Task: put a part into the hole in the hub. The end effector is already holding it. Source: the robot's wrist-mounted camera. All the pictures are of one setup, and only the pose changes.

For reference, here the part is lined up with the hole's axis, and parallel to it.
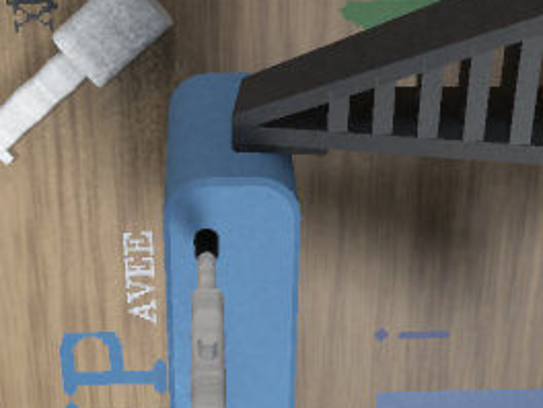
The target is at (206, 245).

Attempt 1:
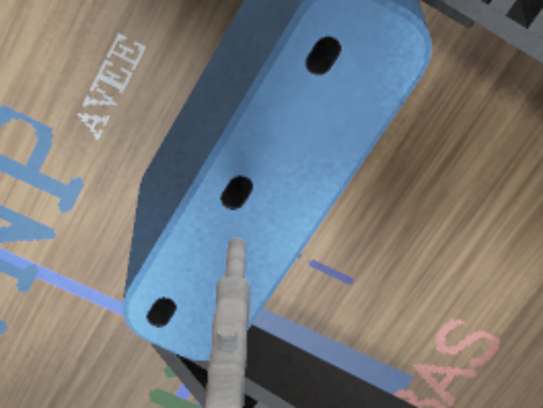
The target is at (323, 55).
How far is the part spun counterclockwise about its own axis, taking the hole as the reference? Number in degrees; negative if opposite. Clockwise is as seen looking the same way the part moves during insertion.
+29
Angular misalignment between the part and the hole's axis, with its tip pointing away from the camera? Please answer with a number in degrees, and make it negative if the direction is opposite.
-2
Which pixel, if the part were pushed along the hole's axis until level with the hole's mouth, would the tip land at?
(237, 214)
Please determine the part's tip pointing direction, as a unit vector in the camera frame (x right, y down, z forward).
[0.10, -0.59, 0.80]

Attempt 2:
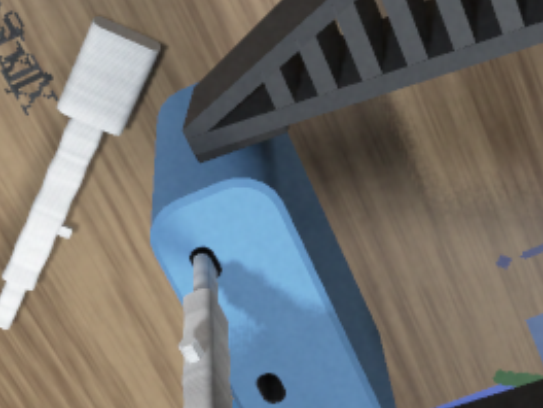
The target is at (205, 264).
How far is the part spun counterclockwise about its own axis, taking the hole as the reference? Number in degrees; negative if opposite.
0
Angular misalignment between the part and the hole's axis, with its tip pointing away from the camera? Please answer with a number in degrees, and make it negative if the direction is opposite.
0
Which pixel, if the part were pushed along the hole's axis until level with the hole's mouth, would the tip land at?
(204, 264)
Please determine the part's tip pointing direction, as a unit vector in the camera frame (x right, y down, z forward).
[0.03, -0.54, 0.84]
